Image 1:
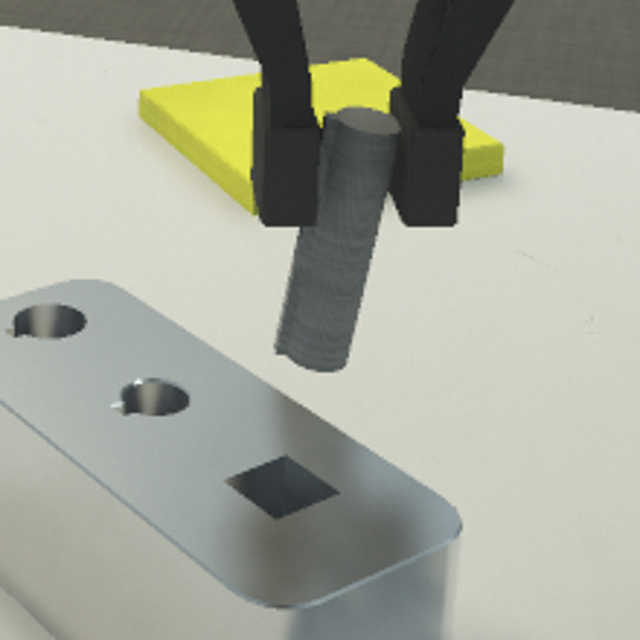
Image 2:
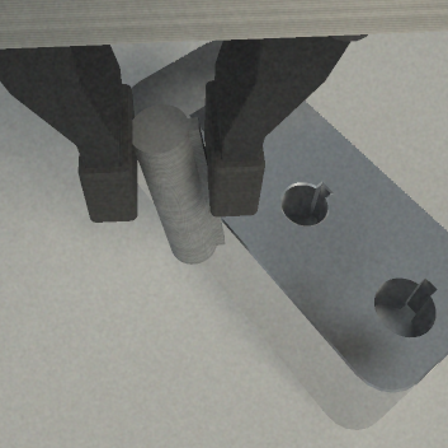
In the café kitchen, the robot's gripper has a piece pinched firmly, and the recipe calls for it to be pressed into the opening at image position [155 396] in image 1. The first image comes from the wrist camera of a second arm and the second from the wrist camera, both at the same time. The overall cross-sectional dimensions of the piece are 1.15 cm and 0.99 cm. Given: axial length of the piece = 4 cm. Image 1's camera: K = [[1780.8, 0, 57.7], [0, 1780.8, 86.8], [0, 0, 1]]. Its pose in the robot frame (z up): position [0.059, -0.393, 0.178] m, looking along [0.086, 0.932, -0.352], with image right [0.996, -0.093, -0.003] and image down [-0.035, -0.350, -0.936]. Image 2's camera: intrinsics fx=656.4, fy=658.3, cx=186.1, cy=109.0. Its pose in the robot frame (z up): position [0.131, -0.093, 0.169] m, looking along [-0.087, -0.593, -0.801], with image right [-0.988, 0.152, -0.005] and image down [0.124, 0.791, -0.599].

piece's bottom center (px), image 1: [315, 355]
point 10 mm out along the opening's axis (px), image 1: [156, 338]
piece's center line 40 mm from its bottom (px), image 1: [369, 122]
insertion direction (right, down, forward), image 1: [0.00, 0.94, 0.35]
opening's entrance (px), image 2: [304, 204]
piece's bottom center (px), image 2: [193, 242]
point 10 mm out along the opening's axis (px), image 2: [311, 180]
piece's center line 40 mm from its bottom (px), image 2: [159, 129]
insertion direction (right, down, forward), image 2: [0.00, 0.60, 0.80]
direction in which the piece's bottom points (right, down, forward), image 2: [0.15, 0.61, 0.77]
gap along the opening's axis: 2.2 mm
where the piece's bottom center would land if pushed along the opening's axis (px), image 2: [193, 246]
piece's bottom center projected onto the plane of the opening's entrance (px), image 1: [315, 367]
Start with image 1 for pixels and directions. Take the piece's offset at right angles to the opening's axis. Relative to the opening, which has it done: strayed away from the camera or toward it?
away
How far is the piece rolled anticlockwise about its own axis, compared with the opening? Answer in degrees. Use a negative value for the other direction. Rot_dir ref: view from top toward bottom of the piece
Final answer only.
-34
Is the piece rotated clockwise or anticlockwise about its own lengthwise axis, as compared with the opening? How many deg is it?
clockwise, 34°
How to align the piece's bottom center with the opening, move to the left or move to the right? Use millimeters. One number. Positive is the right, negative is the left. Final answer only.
-24.1
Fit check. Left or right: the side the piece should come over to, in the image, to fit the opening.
Left
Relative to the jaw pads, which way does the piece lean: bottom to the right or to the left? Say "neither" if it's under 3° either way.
left
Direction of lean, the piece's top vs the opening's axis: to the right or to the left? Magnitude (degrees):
right, 8°
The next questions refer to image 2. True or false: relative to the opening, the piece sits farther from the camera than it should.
False
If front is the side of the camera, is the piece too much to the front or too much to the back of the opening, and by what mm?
Too much to the front, 14.9 mm.
